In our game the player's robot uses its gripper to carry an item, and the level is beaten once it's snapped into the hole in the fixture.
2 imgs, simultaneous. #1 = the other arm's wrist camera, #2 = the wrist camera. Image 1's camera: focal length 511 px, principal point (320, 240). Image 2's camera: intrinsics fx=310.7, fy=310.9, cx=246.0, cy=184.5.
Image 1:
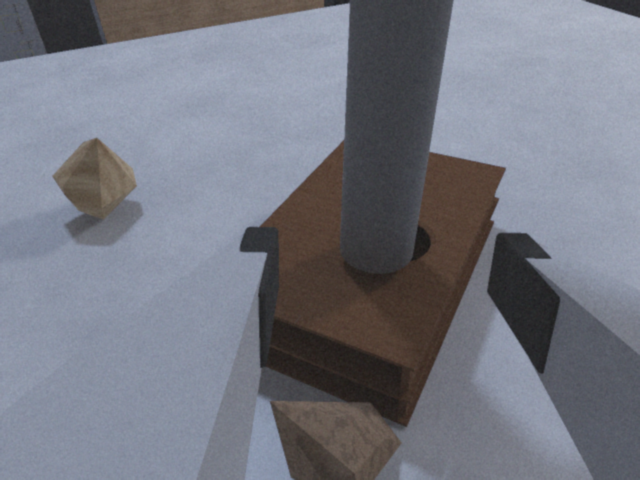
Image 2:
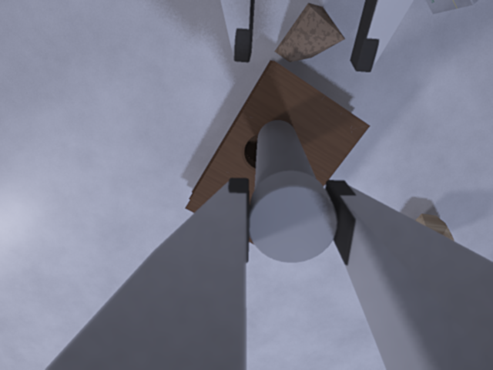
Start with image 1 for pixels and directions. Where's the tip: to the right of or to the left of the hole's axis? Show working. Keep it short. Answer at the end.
Tip at (375, 252), hole at (395, 238)
Gap along the axis ≈ 2.9 mm
Pushed straight in, it lands at (375, 257)
Its miss has a component of 19.0 px left
Scale that way ≈ 2.45 px/mm
Offset = 19.0 / 2.45 = 7.8 mm
=> Left

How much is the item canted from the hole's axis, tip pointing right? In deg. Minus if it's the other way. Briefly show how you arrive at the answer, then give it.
Tip at (375, 252)
50 mm back along its center line: (387, 140)
If it were straight, that would be at (379, 140)
The difference has a component of 7.1 px right
At about 2.99 px/mm, that's 7.1 / 2.99 = 2.4 mm
Its rear end leans asin(2.4 / 50) = 3° that way, so its tip points left
=> -3

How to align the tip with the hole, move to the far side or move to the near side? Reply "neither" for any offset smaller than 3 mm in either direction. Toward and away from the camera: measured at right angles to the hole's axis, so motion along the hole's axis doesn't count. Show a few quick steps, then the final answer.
Image 1: tip at (375, 252), hole at (395, 238)
Image 2: tip at (277, 139), hole at (263, 152)
Let g be the gap along the axis, d the offset away from image 1's camera, and s the offset to the right in image 1
s ≈ -7.8 mm
In image 1 it looks -6.1 mm out along the axis: 0.77 g + 0.63 d + 0.01 s = -6.1
In image 2 it looks -7.9 mm out along the axis: 0.29 g + 0.89 d - 0.36 s = -7.9
Solving: g = 2.8 mm, d = -12.9 mm
=> Far side
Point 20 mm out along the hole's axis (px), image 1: (398, 199)
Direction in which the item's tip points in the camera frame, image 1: [-0.01, 0.77, 0.63]
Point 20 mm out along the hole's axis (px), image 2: (264, 160)
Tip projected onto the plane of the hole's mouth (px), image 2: (276, 138)
